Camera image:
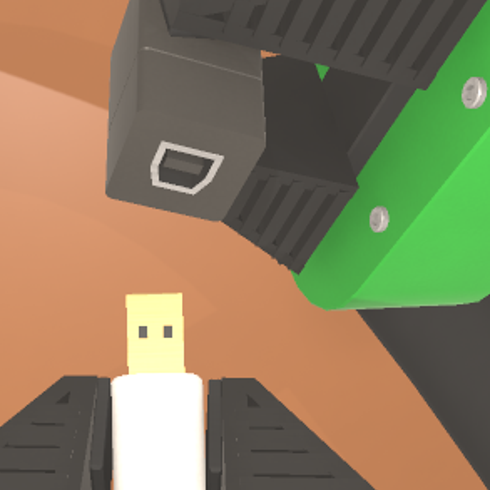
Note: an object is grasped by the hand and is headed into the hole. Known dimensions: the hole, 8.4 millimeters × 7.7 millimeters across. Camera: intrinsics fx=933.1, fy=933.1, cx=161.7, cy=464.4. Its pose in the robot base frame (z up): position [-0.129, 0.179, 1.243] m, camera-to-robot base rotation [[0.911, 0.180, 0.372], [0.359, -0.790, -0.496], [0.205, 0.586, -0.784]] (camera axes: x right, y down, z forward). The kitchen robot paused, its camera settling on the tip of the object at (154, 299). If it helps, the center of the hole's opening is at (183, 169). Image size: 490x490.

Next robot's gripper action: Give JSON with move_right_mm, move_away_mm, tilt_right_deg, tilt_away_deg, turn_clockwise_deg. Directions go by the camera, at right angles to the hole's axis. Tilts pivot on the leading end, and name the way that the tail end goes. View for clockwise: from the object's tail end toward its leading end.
{"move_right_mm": 4.5, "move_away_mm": 5.5, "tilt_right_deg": -2, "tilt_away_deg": -21, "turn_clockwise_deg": 18}

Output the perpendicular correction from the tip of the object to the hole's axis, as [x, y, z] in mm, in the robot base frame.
[6.4, -2.7, -1.6]

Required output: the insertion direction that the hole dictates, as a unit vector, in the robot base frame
[0.00, 0.51, -0.86]
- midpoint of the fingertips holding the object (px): (159, 409)
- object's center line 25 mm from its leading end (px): (159, 468)

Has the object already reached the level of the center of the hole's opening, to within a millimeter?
no
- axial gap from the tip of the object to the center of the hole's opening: 29.8 mm
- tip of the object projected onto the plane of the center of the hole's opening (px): (155, 145)
